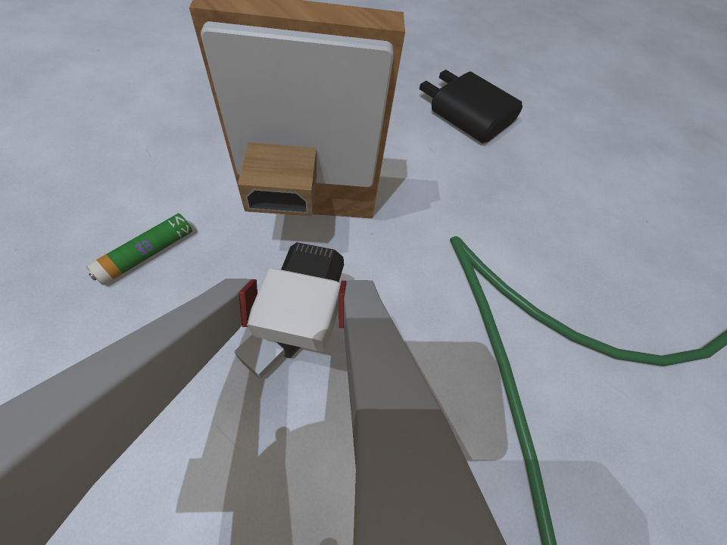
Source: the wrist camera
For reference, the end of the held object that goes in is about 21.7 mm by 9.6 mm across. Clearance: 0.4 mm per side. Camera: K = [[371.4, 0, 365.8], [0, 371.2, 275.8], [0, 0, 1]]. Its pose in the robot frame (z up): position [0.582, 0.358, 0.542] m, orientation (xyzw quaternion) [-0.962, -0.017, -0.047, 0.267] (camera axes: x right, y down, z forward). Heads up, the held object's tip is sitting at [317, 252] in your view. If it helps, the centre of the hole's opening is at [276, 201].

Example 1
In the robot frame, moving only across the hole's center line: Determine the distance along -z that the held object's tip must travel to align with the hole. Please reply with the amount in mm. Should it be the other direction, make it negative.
-9
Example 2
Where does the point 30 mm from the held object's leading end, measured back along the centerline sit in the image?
[292, 320]
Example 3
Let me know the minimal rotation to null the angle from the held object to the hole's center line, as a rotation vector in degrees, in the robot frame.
[-1, 0, 12]
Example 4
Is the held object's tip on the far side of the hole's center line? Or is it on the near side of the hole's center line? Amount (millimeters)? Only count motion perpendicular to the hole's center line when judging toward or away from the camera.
Far side, 7 mm
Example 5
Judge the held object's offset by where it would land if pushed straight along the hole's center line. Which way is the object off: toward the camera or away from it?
Away from the camera, 7 mm.
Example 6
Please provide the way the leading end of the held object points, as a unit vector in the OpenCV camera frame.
[0.22, -0.83, 0.51]
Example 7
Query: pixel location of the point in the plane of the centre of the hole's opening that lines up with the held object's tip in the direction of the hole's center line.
[320, 219]
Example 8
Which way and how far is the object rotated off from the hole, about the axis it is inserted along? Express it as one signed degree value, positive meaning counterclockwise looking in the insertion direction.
+5°
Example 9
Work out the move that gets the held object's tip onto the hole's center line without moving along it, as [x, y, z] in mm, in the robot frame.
[-16.8, 0.0, 9.5]
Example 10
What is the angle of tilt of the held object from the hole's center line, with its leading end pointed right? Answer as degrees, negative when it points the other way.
12
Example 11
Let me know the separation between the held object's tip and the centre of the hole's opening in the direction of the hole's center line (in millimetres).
17 mm
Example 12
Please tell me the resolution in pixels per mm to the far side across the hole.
1.7
